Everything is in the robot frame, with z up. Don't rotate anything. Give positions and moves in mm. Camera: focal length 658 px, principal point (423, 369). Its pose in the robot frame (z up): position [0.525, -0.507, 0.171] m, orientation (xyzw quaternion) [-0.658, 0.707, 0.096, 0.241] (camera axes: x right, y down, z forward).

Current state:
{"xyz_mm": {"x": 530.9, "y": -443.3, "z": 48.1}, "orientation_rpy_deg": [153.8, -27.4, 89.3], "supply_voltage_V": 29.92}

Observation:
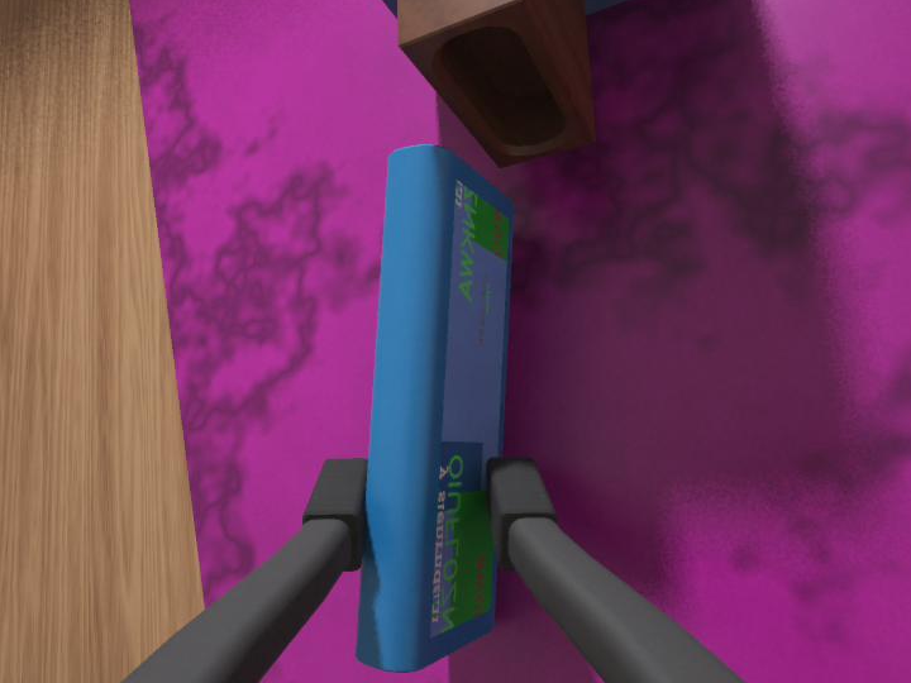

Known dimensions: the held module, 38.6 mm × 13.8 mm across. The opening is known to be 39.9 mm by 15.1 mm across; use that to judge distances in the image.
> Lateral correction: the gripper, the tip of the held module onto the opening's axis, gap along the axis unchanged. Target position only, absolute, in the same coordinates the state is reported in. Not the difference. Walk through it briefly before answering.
Now at {"x": 530.9, "y": -443.3, "z": 48.1}
Move by {"x": 0.0, "y": -14.4, "z": 5.7}
x: 530.9 + 0.0 = 530.9
y: -443.3 - 14.4 = -457.7
z: 48.1 + 5.7 = 53.8
So: {"x": 530.9, "y": -457.7, "z": 53.8}
